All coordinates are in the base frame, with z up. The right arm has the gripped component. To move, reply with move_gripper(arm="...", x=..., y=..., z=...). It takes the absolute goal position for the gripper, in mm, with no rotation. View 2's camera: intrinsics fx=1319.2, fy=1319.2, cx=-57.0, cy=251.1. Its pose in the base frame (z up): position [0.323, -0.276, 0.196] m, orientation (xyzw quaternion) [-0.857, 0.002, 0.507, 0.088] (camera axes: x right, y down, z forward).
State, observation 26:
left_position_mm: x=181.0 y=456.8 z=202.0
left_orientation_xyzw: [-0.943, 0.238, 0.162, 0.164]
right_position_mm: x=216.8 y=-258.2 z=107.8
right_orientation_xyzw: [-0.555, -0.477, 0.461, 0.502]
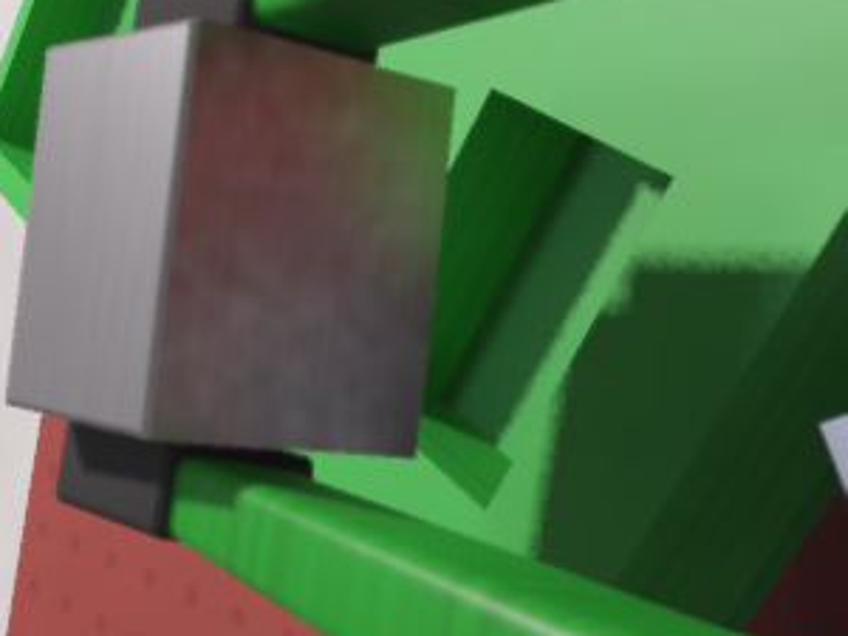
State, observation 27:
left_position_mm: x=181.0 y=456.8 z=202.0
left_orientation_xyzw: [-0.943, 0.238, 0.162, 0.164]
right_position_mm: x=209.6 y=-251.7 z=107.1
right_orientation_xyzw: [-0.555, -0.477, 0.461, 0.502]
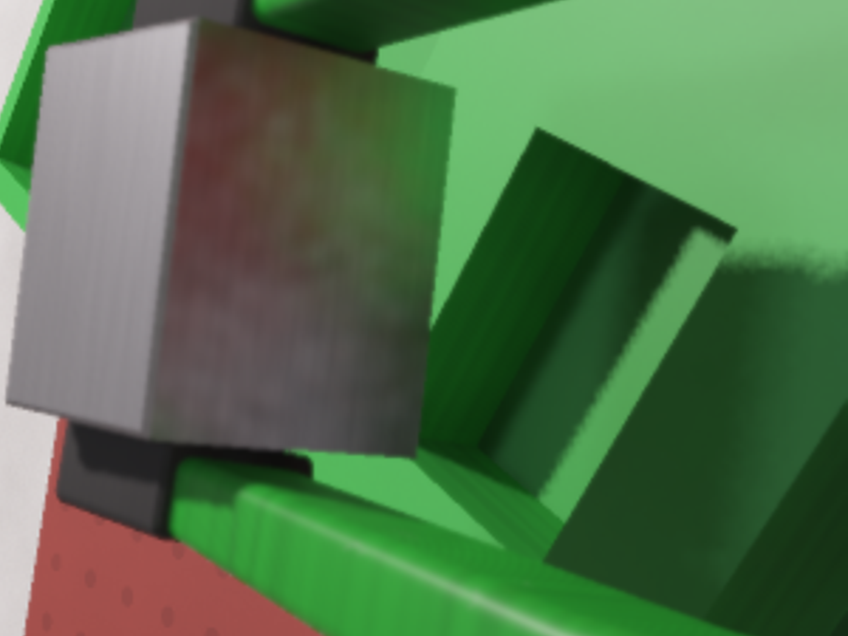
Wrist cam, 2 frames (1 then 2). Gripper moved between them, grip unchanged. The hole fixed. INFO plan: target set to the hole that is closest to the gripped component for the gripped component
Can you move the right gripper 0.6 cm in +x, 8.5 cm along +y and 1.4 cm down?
move_gripper(arm="right", x=215.6, y=-166.7, z=93.1)
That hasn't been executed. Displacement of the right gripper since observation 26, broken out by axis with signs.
x=-7.2 y=6.5 z=-0.7
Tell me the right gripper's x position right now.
209.6
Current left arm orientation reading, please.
[-0.943, 0.238, 0.162, 0.164]
